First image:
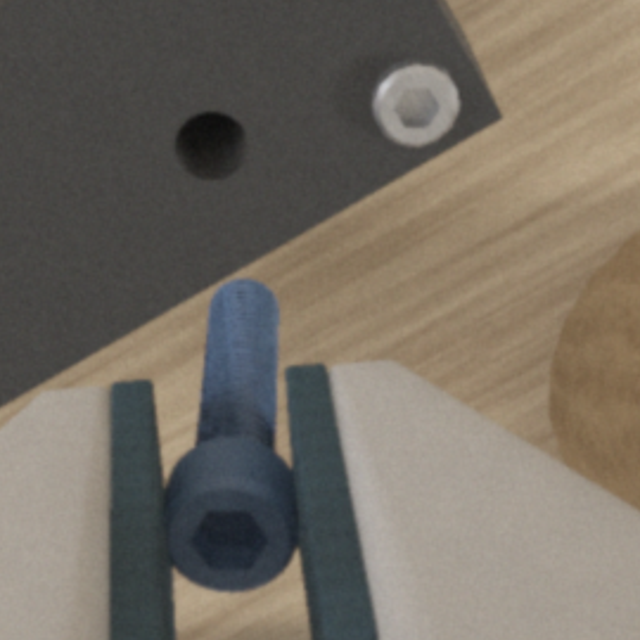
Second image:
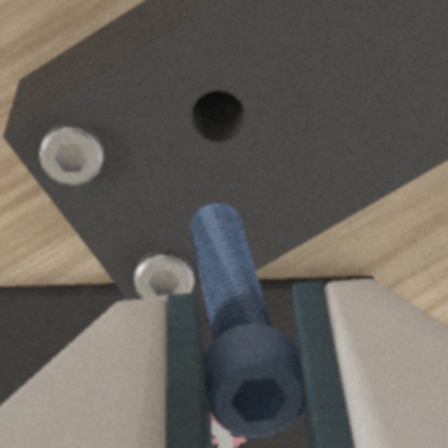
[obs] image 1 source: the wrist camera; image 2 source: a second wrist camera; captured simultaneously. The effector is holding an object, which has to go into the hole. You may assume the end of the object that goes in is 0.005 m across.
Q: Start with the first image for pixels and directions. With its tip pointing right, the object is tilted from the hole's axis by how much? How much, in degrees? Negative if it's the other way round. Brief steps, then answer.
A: Tip at [244, 309]
20 mm back along its center line: [235, 452]
If it were straight, that would be at [263, 461]
The difference has a component of 27.1 px left
At about 16.57 px/mm, that's 27.1 / 16.57 = 1.6 mm
Its rear end leans asin(1.6 / 20) = 5° that way, so its tip points right
So: +5

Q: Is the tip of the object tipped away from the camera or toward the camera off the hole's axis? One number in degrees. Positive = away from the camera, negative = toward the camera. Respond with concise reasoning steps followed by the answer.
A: If it were straight, the object would be seen about 28° from end-on
It's seen about 25° from end-on
Its rear end leans 28 - 25 = 3° toward the camera, so its tip points away from the camera
So: +3
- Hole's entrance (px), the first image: [211, 146]
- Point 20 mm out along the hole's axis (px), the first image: [223, 252]
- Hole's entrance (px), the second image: [218, 116]
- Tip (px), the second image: [215, 225]
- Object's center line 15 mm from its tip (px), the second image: [235, 303]
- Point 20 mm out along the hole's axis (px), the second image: [223, 186]
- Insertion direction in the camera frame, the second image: [-0.09, -0.51, 0.85]
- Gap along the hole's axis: 29.1 mm
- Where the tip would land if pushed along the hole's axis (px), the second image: [209, 117]
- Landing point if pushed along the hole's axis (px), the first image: [224, 145]

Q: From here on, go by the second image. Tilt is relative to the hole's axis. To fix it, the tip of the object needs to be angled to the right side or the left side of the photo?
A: It needs to be angled to the right side.

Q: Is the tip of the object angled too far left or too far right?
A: Too far left
